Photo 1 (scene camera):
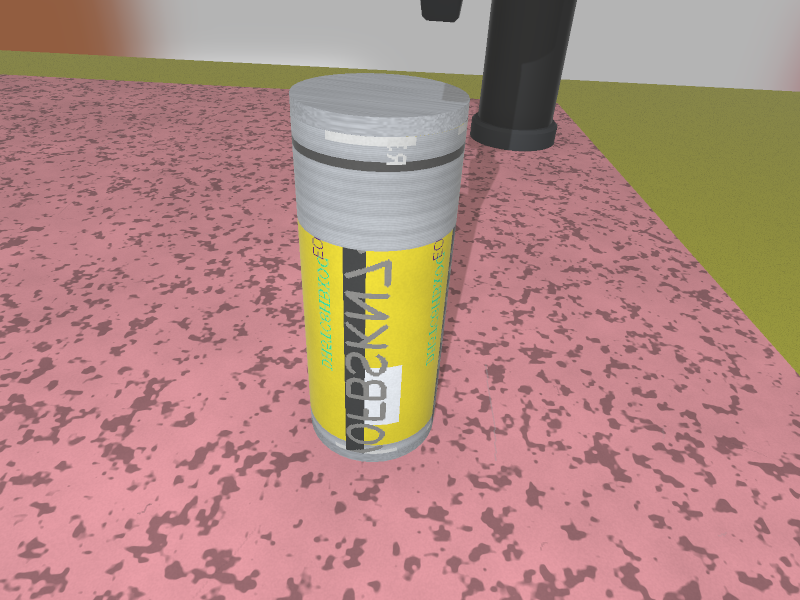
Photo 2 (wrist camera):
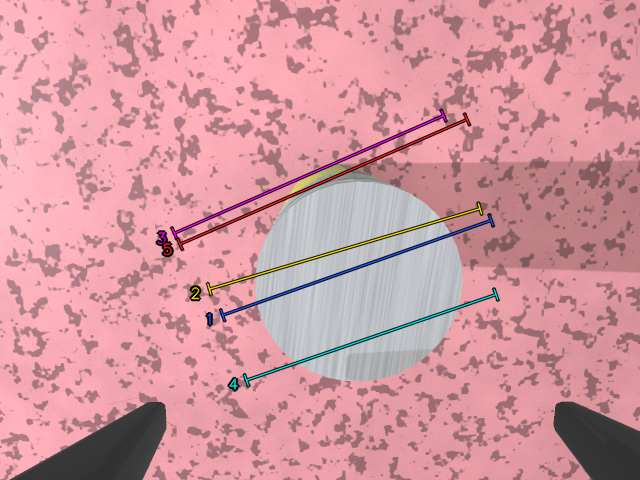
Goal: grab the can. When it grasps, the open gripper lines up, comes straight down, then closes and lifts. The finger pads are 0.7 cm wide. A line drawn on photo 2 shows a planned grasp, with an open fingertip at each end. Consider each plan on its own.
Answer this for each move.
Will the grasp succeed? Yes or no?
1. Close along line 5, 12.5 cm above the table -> No
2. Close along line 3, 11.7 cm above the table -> No
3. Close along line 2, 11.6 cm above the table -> Yes
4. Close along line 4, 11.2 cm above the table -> No
